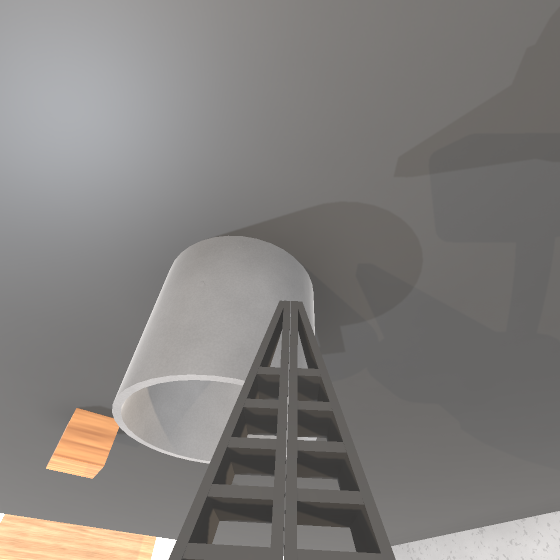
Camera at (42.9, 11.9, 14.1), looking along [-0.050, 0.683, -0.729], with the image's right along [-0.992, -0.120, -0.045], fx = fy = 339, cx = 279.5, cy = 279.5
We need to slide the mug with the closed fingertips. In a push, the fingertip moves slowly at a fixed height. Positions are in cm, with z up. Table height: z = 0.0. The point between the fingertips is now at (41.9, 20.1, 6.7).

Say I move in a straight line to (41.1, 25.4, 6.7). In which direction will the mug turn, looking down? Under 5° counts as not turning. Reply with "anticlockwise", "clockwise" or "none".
clockwise
